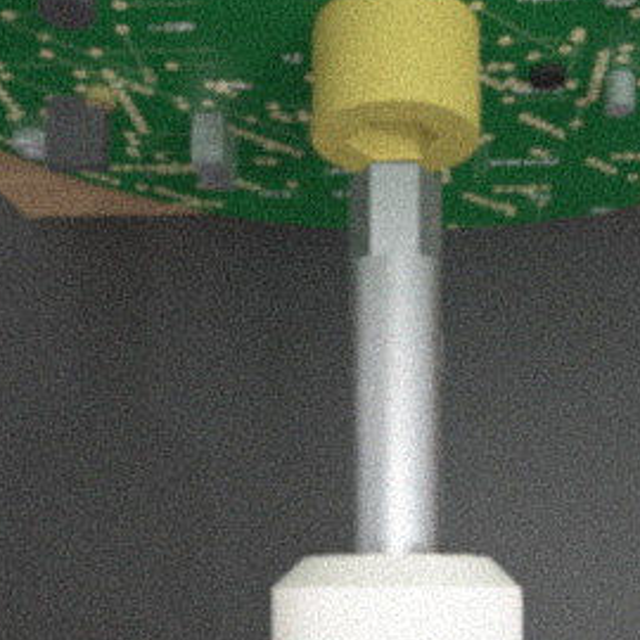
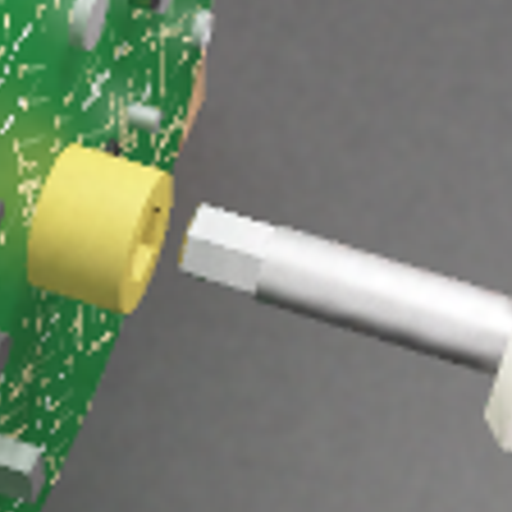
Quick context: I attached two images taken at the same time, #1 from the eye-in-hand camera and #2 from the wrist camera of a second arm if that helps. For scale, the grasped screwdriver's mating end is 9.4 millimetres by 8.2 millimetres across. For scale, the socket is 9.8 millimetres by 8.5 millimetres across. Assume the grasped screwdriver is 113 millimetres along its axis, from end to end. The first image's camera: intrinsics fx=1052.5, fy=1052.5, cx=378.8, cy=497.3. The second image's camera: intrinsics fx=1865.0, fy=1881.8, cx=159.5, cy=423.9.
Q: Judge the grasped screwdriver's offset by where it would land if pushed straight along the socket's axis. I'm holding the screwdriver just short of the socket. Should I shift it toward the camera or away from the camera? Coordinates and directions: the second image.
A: I should shift it away from the camera.

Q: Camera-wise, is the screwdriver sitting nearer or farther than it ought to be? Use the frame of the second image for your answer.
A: nearer

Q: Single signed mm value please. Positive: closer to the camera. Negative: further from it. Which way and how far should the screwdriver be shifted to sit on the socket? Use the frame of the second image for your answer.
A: -3.1

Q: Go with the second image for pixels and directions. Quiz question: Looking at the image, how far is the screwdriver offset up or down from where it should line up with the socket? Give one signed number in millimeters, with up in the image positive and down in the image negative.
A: +2.2 mm
